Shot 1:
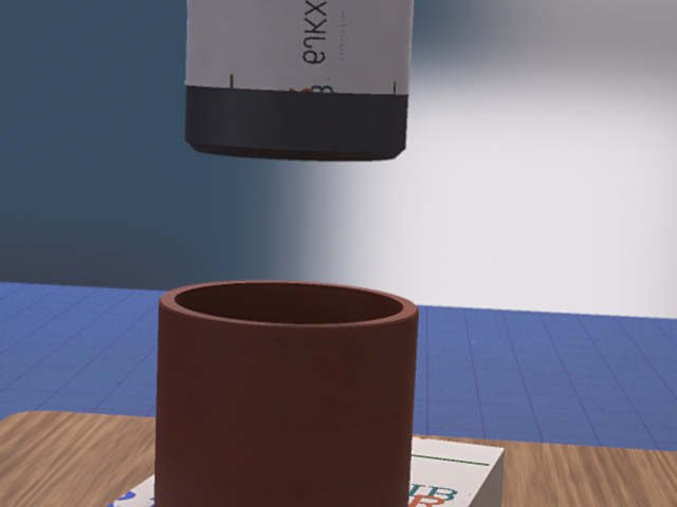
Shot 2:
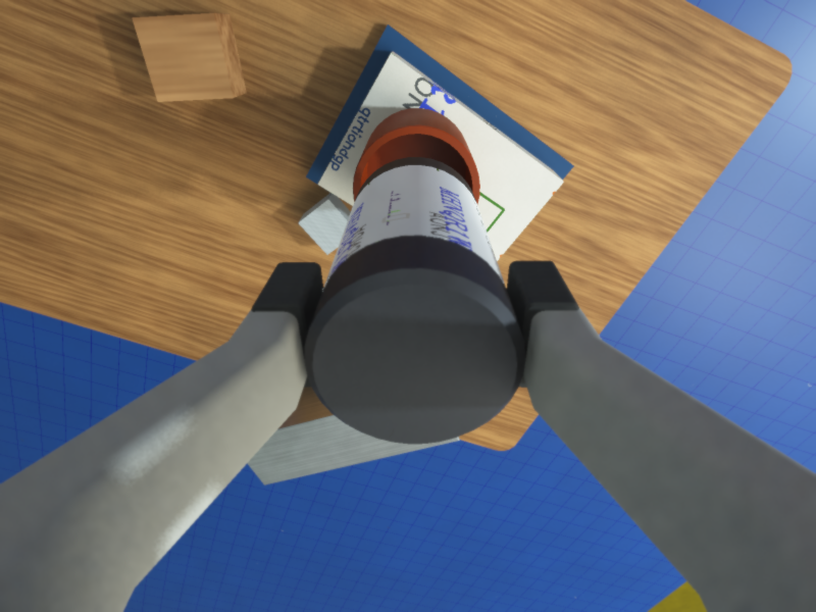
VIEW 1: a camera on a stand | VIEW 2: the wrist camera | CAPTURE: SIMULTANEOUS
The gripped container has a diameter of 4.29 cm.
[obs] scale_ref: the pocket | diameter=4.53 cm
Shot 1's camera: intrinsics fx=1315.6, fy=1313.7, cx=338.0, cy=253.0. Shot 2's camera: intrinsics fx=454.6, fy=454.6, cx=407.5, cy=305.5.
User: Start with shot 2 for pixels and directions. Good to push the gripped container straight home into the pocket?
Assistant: Yes. It's lined up and straight, so slide it straight in.
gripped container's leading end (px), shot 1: (295, 153)
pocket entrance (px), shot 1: (289, 301)
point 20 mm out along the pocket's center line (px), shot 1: (293, 200)
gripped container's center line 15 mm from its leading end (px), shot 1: (298, 75)
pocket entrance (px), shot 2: (416, 192)
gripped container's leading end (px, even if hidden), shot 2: (415, 218)
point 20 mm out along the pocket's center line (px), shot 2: (416, 209)
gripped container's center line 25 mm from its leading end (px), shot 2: (415, 248)
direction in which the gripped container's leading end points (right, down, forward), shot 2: [0.02, -0.52, 0.85]
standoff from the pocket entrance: 29 mm
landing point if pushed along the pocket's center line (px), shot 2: (415, 192)
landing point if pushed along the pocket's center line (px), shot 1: (289, 301)
